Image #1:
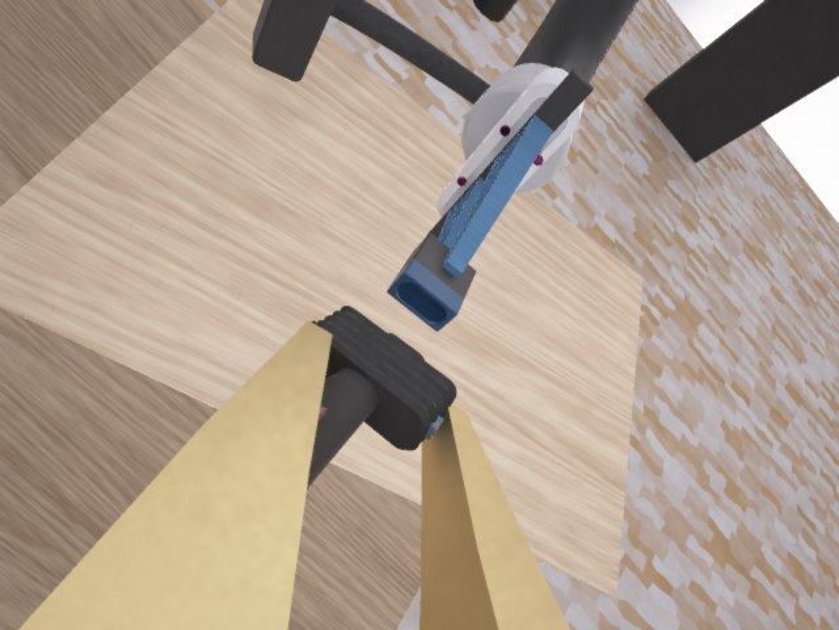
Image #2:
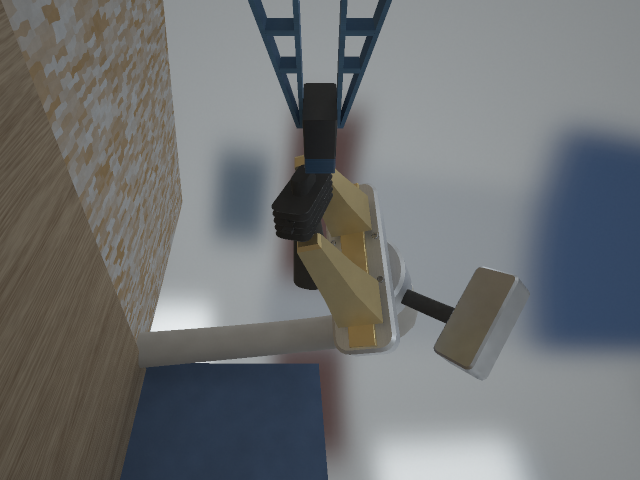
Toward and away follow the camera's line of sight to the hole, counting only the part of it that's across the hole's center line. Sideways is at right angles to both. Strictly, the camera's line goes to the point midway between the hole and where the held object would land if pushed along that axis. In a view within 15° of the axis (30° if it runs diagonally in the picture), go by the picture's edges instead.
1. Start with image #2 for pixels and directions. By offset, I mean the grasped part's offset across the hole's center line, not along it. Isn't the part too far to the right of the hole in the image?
No
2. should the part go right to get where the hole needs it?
yes
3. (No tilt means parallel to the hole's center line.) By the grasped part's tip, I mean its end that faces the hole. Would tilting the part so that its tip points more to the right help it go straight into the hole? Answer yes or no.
yes
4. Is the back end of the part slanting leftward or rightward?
It slants rightward.
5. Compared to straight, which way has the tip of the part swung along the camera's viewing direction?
Away from the camera
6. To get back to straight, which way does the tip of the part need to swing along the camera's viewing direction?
Toward the camera
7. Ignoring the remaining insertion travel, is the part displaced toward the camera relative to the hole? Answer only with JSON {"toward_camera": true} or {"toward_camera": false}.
{"toward_camera": false}
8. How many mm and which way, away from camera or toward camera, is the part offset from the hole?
4.6 mm away from the camera.
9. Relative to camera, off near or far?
Far
